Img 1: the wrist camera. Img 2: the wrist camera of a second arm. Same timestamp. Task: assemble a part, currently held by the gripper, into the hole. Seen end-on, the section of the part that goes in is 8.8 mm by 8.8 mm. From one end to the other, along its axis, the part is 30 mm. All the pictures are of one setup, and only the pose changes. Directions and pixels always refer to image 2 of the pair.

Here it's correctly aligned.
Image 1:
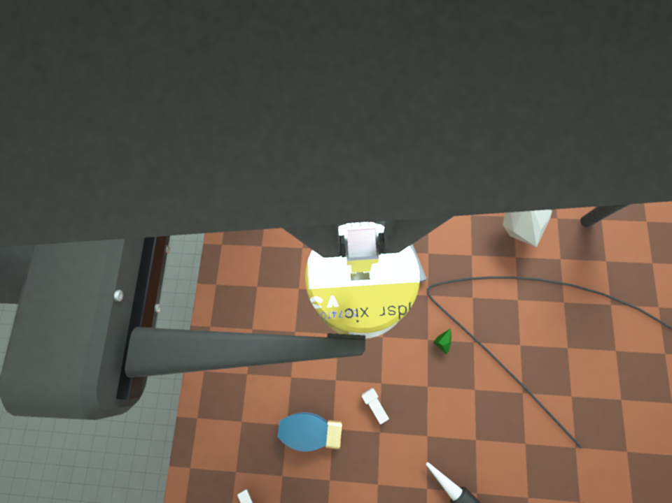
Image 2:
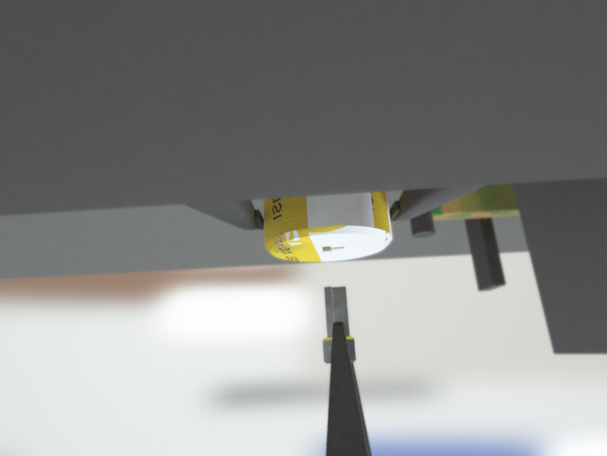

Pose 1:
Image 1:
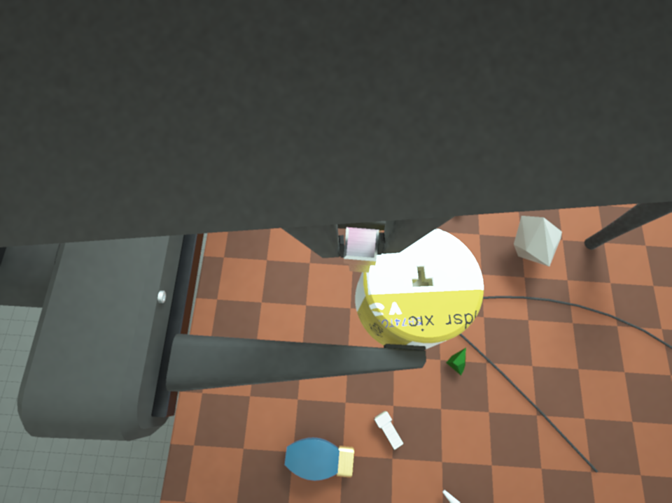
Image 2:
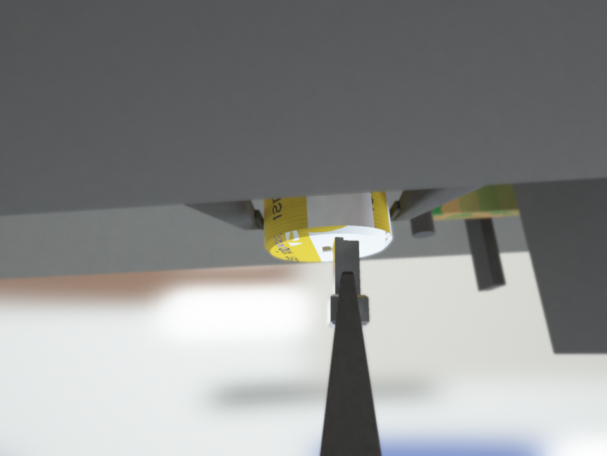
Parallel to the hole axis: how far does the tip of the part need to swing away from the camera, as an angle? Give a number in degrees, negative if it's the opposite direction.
-5

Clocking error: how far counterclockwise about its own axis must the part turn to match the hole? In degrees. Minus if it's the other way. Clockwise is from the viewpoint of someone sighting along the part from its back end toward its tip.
9

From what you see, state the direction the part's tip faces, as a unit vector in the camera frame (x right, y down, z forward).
[0.02, -0.93, 0.37]

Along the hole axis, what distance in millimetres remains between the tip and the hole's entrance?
4 mm

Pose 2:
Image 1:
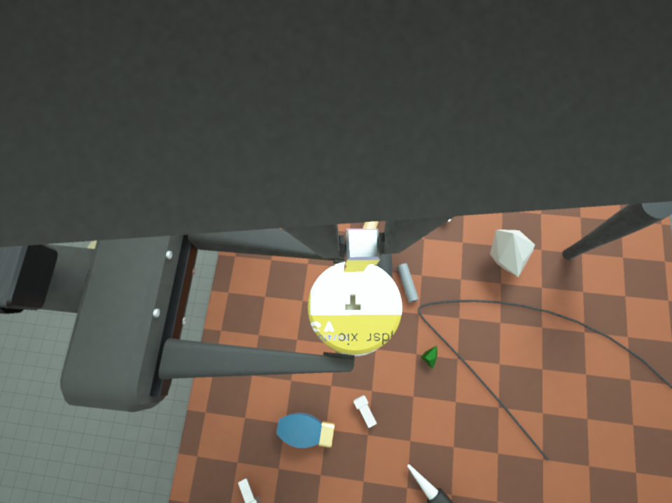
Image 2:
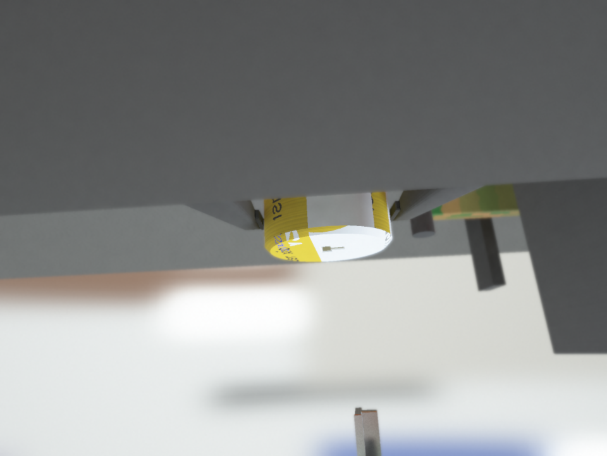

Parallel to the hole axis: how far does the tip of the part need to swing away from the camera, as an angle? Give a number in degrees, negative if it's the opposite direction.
7

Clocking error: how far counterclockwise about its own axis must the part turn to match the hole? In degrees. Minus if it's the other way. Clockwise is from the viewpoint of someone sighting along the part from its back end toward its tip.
-2

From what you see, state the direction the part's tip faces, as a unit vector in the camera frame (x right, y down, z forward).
[-0.07, -0.98, 0.17]

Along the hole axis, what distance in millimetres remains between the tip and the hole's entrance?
64 mm

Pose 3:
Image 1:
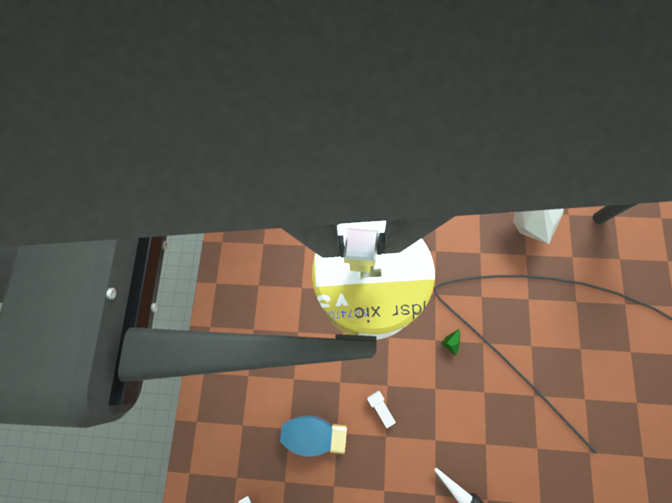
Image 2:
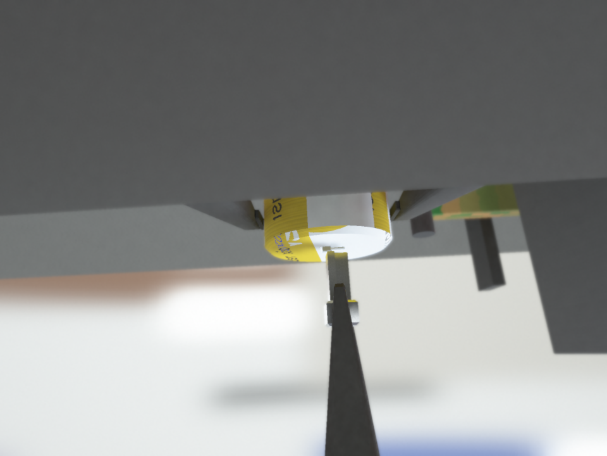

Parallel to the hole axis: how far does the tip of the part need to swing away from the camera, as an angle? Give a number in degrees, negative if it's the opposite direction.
-1

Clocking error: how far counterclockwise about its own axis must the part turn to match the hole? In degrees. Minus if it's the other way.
10

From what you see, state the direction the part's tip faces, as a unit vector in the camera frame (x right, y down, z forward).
[-0.04, -0.95, 0.30]

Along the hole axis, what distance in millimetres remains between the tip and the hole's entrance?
3 mm

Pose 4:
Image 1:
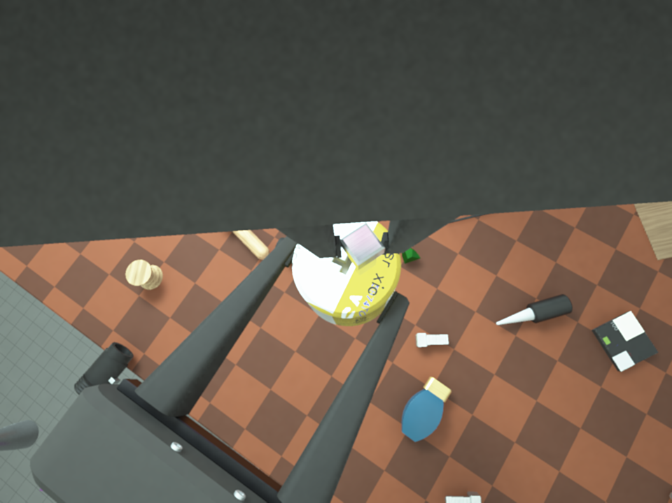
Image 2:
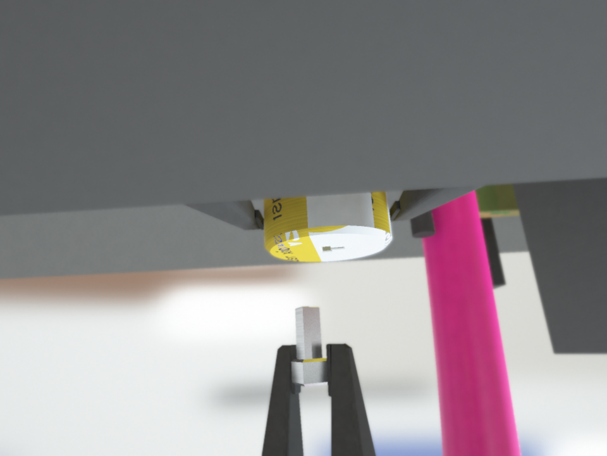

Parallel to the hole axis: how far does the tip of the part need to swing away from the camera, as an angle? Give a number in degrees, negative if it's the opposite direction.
0

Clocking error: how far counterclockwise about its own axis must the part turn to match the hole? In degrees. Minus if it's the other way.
30

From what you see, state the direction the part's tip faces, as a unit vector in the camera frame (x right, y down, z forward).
[-0.05, -0.96, 0.29]

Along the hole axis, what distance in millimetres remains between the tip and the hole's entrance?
24 mm

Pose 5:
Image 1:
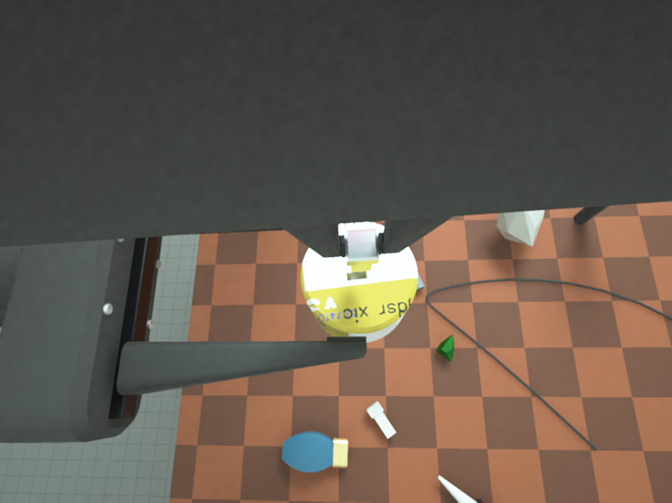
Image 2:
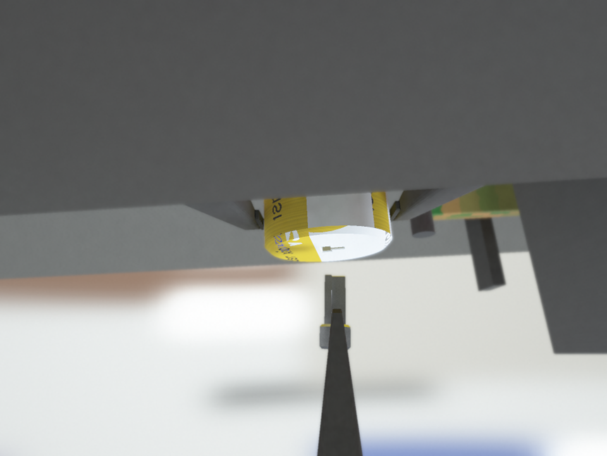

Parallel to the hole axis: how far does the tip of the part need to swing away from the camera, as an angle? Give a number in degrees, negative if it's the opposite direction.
0

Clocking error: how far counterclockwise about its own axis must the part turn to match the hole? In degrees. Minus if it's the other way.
4

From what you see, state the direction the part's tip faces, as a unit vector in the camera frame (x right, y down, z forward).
[0.02, -0.96, 0.28]

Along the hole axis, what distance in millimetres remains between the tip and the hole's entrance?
12 mm
